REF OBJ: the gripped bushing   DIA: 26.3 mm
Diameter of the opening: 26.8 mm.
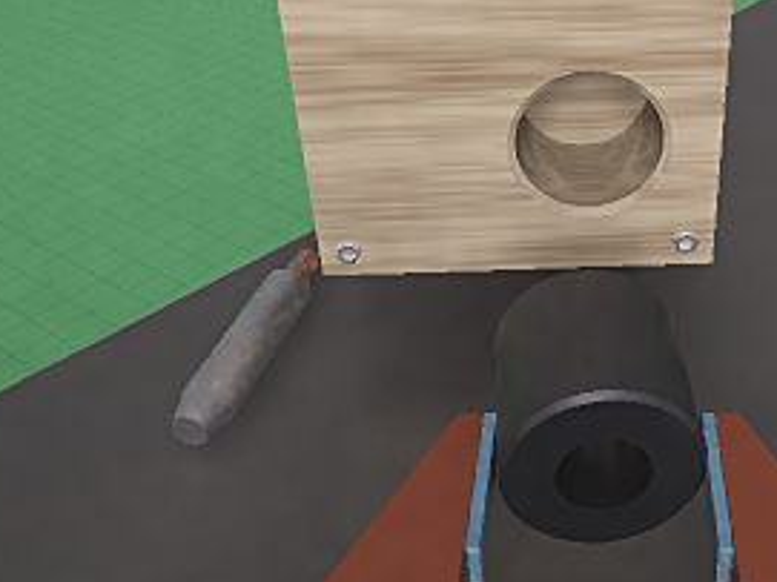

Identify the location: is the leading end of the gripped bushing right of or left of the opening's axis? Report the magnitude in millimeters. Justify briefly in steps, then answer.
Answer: Leading end at (585, 343), opening at (590, 147)
Gap along the axis ≈ 41.2 mm
Pushed straight in, it lands at (573, 194)
Its miss has a component of 21.2 px left
Scale that way ≈ 5.57 px/mm
Offset = 21.2 / 5.57 = 3.8 mm
=> 3.8 mm left
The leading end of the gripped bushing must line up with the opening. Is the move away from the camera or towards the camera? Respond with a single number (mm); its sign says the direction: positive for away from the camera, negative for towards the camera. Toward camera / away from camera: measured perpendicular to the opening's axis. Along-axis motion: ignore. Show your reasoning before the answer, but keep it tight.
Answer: Leading end at (585, 343), opening at (590, 147)
Gap along the axis ≈ 41.2 mm
Pushed straight in, it lands at (573, 194)
Its miss has a component of 45.5 px away from the camera
Scale that way ≈ 4.8 px/mm
Offset = 45.5 / 4.8 = 9.5 mm
=> -9.5
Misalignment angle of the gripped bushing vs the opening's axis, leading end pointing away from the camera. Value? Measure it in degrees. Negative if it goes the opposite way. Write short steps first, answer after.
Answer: Leading end at (585, 343)
20 mm back along its center line: (600, 446)
If it were straight, that would be at (594, 446)
The difference has a component of 0.5 px away from the camera
At about 5.67 px/mm, that's 0.5 / 5.67 = 0.1 mm
Its back end leans asin(0.1 / 20) = 0° that way
=> 0
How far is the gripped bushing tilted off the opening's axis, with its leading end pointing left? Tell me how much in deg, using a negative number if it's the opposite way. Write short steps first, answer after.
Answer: Leading end at (585, 343)
20 mm back along its center line: (600, 446)
If it were straight, that would be at (594, 446)
The difference has a component of 6.0 px right
At about 7.87 px/mm, that's 6.0 / 7.87 = 0.8 mm
Its back end leans asin(0.8 / 20) = 2° that way, so its leading end points left
=> 2
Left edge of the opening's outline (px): (515, 154)
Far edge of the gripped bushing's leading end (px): (593, 409)
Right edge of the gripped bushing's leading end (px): (675, 331)
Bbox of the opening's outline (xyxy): [514, 78, 664, 210]
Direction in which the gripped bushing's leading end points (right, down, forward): [-0.10, -0.50, 0.86]
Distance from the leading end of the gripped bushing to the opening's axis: 10.2 mm
